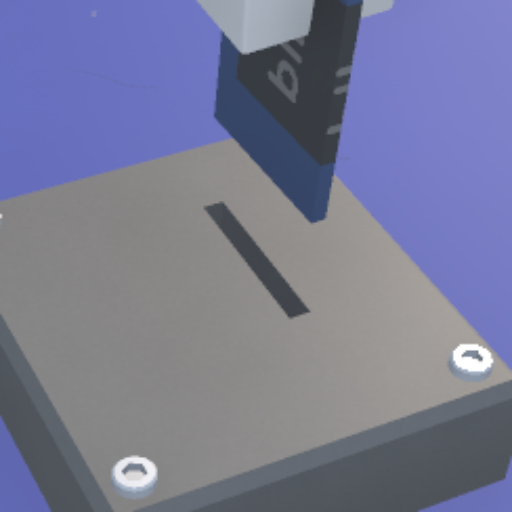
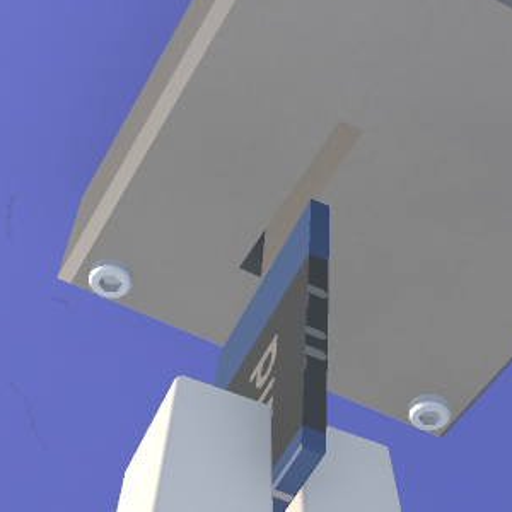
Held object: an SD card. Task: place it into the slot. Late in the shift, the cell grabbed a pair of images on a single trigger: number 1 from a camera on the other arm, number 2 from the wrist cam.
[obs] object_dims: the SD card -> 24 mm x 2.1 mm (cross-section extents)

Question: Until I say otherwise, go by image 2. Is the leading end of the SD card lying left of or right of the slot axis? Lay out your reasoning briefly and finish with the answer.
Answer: Leading end at x=271, y=282, slot at x=298, y=202
Gap along the axis ≈ 12.9 mm
Pushed straight in, it lands at x=277, y=206
Its miss has a component of 21.2 px left
Scale that way ≈ 8.61 px/mm
Offset = 21.2 / 8.61 = 2.5 mm
Answer: Left

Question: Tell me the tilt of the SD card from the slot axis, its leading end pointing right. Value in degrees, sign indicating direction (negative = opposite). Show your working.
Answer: Leading end at x=271, y=282
10 mm back along its center line: x=266, y=349
If it were straight, that would be at x=266, y=352
The difference has a component of 0.4 px left
At about 10.12 px/mm, that's 0.4 / 10.12 = 0.0 mm
Its back end leans asin(0.0 / 10) = 0° that way
Answer: 0

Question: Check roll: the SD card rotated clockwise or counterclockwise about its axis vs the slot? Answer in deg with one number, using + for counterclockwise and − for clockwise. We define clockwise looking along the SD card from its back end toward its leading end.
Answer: 3

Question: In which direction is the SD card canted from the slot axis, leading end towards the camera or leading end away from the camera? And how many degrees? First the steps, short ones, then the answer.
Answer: If it were straight, the SD card would be seen about 43° from end-on
It's seen about 40° from end-on
Its back end leans 43 - 40 = 3° towards the camera, so its leading end points away from the camera
Answer: Away, 3°

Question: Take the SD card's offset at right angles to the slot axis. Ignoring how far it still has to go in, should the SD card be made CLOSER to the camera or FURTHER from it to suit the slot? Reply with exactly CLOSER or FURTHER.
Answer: CLOSER

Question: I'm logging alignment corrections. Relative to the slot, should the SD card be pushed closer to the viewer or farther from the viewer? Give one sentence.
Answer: It should be pushed closer to the viewer.
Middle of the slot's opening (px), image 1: x=254, y=257
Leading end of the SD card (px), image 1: x=267, y=167
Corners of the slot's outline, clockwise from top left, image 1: x=203, y=207, x=222, y=201, x=310, y=311, x=289, y=318
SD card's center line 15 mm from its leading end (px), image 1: x=280, y=66
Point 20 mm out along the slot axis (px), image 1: x=265, y=131
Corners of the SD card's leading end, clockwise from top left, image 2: x=311, y=197, x=329, y=205, x=235, y=360, x=218, y=354
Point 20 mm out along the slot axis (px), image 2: x=292, y=327
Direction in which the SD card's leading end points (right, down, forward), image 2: [0.07, -0.48, 0.88]
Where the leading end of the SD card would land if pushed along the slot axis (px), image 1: x=261, y=245
